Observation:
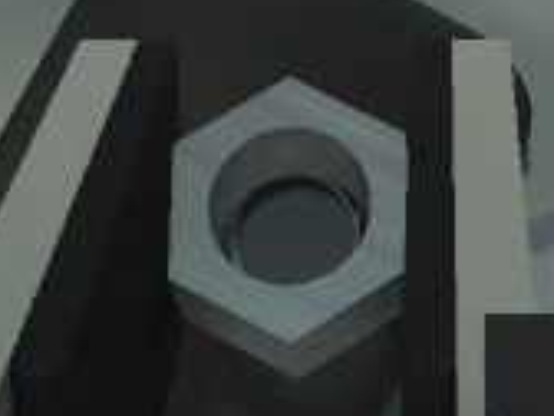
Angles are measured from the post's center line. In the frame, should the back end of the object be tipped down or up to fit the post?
down
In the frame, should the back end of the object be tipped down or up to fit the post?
down
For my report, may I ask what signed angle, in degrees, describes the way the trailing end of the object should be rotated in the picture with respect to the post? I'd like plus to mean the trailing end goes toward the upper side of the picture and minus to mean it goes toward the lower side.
-34.1°
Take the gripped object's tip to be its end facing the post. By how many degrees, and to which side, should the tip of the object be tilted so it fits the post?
4.4° to the left
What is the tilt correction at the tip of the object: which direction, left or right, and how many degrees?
Left, 4.4°
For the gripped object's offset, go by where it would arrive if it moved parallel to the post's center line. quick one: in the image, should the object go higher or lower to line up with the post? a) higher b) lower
b
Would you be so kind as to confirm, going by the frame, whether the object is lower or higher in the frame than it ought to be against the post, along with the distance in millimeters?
Higher, 1 mm
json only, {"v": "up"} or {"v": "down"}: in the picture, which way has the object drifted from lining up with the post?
{"v": "up"}
